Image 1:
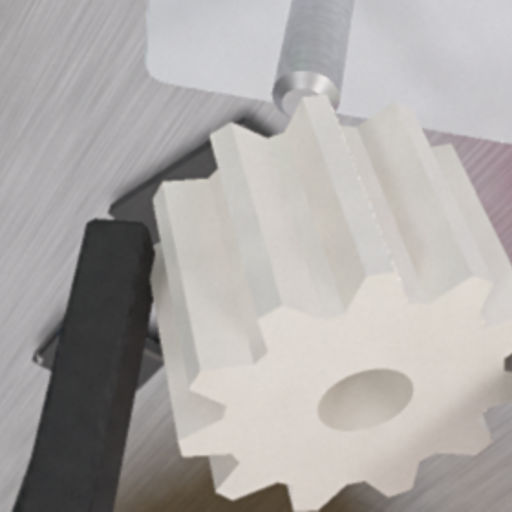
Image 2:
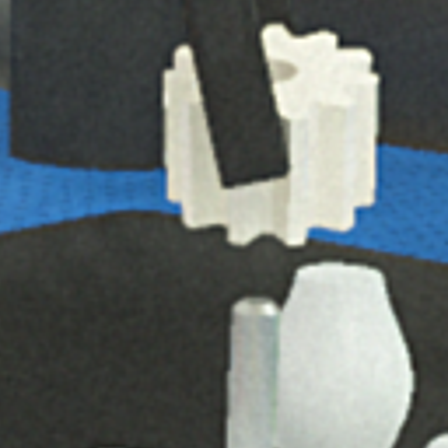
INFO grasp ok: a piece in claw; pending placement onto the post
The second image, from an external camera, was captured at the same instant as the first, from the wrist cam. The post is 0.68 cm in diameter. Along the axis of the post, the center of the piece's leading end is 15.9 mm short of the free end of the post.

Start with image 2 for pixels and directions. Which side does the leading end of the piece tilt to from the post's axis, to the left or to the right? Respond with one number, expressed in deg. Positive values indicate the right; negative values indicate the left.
2
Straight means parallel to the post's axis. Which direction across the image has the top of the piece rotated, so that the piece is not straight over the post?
Left
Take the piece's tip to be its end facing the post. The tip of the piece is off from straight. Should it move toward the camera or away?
toward
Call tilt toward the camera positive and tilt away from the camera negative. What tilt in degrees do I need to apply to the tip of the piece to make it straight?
+21°
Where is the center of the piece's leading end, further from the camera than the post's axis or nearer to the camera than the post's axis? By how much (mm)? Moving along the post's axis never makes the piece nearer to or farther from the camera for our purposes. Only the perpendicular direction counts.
Nearer, 2 mm
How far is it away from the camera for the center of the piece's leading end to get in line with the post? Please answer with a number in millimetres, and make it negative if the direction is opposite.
2
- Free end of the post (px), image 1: [304, 105]
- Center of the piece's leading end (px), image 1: [306, 218]
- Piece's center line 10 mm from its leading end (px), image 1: [336, 310]
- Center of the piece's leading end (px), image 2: [270, 191]
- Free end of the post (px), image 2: [257, 300]
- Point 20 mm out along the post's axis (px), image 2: [262, 158]
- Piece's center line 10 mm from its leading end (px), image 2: [270, 126]
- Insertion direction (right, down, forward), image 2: [-0.04, 1.00, 0.09]
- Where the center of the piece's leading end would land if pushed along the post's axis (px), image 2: [266, 305]
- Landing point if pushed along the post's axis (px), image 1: [325, 95]
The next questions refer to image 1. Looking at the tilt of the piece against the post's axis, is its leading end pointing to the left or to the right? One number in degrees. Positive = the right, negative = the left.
-20
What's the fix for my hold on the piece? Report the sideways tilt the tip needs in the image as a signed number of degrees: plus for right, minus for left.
20°
